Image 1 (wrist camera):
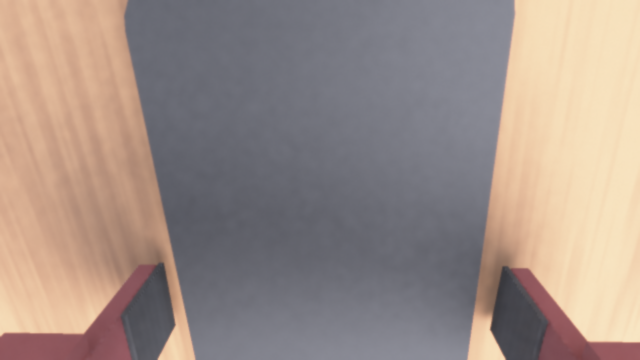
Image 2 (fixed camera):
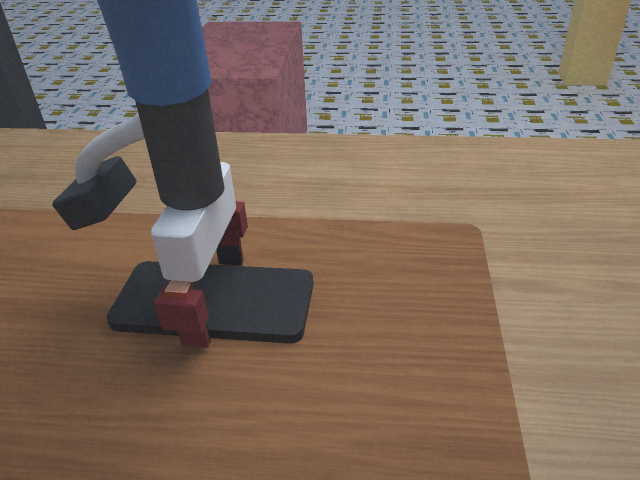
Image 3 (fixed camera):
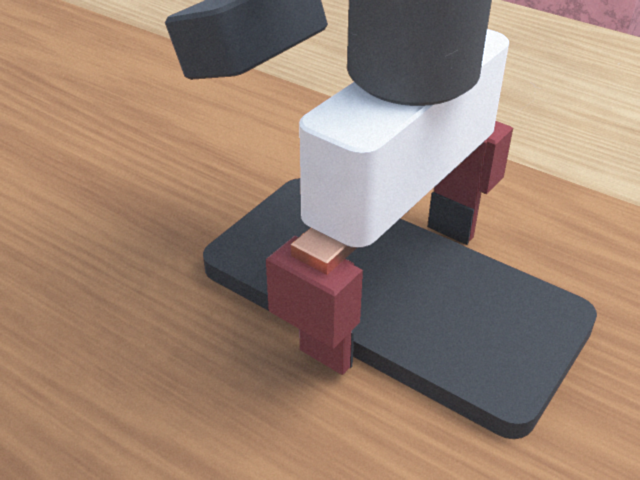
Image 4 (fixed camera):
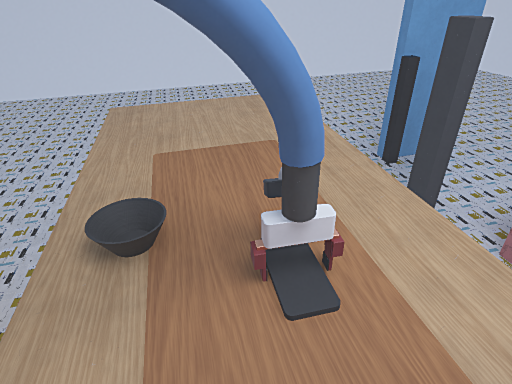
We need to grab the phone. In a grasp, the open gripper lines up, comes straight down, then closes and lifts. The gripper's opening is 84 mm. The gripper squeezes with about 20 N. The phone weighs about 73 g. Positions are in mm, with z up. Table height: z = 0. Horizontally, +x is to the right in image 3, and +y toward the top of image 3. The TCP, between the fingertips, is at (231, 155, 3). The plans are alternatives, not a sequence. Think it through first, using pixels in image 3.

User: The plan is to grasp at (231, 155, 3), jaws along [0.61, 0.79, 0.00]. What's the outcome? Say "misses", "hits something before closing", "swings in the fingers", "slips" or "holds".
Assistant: Open fingertips: (330, 353) and (446, 236)
Their height above the table: 3 mm
Way in: clear.
The fingers overlap it by 6 mm from their tips.
Width at the pads: 70 mm
Once gripped, the pads press on it head-on.
Weight: about 73 g
Center of mass: (391, 288), 1 mm horizontally from the middle of where it's gripped
The pads can hold that.
Answer: holds

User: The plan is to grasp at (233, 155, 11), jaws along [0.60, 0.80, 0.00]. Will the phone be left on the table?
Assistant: Open fingertips: (337, 341) and (452, 222)
Their height above the table: 11 mm
Way in: clear.
Between the pads: nothing. They close 2 mm short of it.
Answer: Yes

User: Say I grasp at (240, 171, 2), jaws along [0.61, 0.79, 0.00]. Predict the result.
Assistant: Open fingertips: (353, 323) and (461, 214)
Their height above the table: 2 mm
Way in: a finger hits the phone at (332, 301).
Answer: A finger hits the phone on the way in.

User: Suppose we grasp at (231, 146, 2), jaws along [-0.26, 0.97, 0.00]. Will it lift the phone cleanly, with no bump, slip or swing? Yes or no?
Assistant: Open fingertips: (362, 242) and (432, 392)
Their height above the table: 2 mm
Way in: a finger hits the phone at (384, 226).
Answer: No

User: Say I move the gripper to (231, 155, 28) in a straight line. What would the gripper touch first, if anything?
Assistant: Path of the gripper's tip: (393, 290) to (397, 243)
Height above the table: 3 mm to 28 mm
Nothing is in the way.
Answer: Nothing
